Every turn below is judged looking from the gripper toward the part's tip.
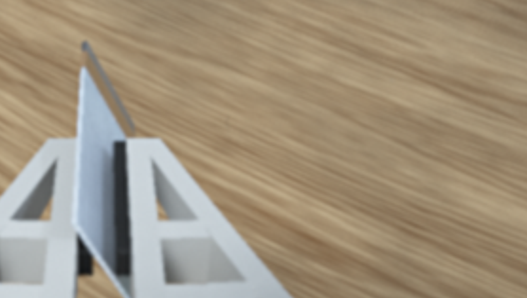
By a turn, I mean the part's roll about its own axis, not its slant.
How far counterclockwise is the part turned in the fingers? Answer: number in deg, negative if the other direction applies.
26

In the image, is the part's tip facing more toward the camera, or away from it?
Away

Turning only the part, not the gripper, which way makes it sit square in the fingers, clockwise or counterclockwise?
Clockwise
